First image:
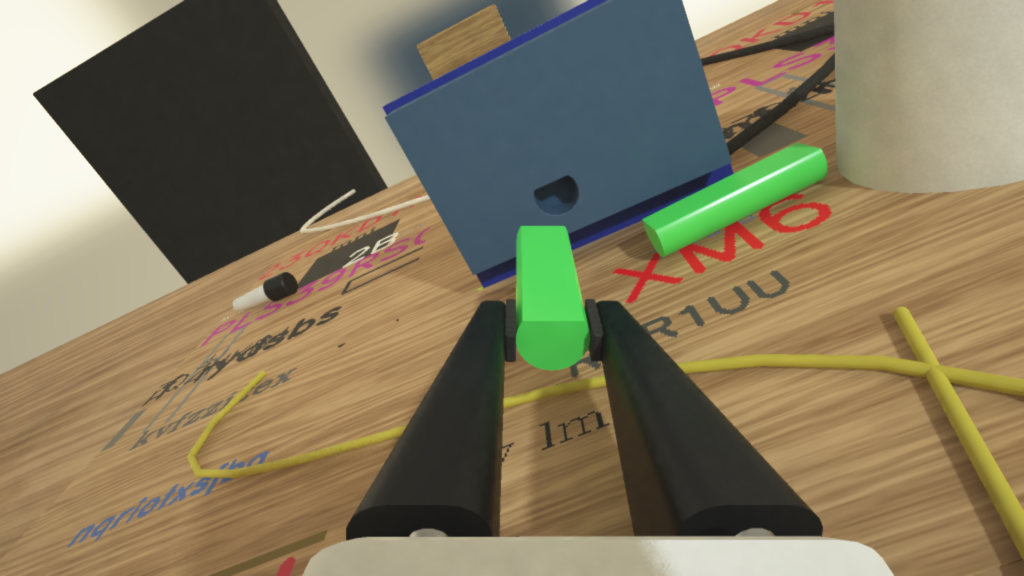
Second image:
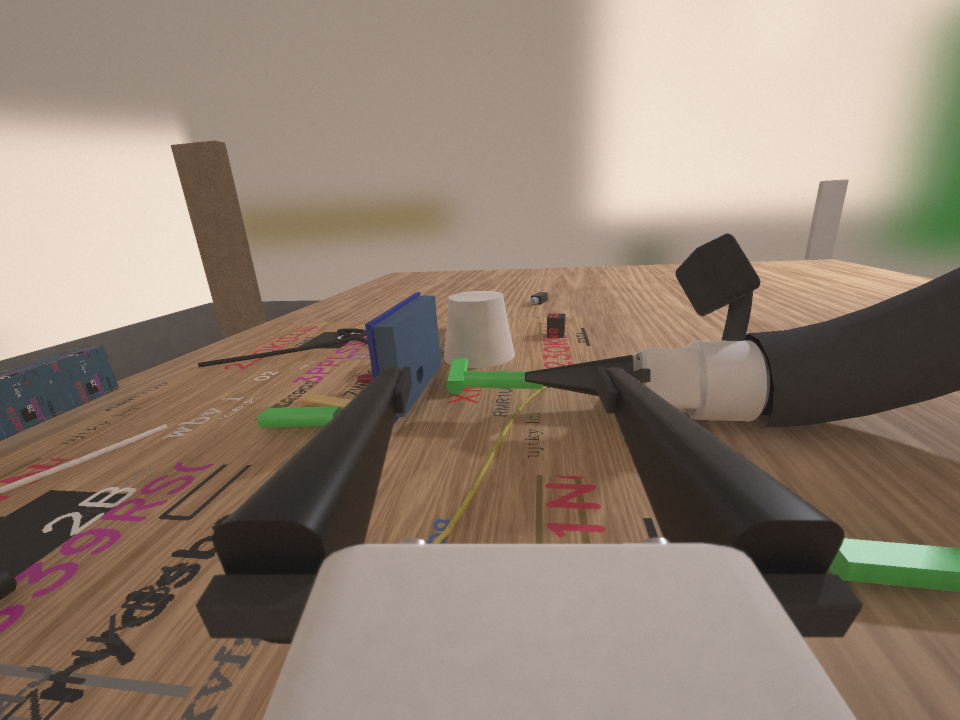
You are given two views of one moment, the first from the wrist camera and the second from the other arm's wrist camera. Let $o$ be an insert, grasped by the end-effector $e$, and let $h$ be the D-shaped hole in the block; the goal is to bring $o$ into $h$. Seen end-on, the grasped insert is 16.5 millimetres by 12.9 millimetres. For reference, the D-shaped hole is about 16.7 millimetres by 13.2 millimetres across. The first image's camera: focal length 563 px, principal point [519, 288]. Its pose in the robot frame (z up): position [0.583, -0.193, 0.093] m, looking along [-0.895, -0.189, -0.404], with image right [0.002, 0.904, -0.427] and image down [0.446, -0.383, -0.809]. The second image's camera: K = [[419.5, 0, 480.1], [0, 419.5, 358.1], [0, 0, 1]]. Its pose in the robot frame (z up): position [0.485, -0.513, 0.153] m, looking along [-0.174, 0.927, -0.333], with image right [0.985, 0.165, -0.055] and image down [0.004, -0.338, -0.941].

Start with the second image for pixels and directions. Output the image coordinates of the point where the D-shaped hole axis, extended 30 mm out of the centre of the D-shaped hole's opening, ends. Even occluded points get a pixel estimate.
[455, 374]

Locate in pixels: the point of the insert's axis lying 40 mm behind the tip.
[516, 378]

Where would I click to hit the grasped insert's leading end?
[465, 377]

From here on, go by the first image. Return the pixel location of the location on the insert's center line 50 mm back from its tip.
[550, 317]

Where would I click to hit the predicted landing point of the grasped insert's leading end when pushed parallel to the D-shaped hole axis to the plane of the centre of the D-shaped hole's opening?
[538, 201]

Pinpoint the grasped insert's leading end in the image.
[542, 239]

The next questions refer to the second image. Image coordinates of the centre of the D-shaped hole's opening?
[420, 373]

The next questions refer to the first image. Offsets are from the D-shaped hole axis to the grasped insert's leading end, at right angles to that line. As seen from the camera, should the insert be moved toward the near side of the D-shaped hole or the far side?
near

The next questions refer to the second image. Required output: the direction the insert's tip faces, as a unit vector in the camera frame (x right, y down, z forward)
[-0.98, 0.00, 0.17]

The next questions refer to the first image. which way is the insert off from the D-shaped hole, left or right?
left

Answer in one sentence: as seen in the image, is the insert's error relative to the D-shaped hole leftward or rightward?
Its error is leftward.

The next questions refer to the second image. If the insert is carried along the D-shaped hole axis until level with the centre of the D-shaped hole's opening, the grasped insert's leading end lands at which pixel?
[417, 376]

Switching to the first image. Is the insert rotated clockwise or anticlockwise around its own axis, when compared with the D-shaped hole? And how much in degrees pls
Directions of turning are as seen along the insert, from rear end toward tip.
Clockwise, 25 degrees

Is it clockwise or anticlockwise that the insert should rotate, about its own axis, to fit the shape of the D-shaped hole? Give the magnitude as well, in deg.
Anticlockwise, 25 degrees

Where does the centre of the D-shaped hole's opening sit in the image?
[556, 194]

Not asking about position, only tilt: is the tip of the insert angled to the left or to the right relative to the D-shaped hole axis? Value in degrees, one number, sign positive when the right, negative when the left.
0

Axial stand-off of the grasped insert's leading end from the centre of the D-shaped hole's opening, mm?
39.4 mm
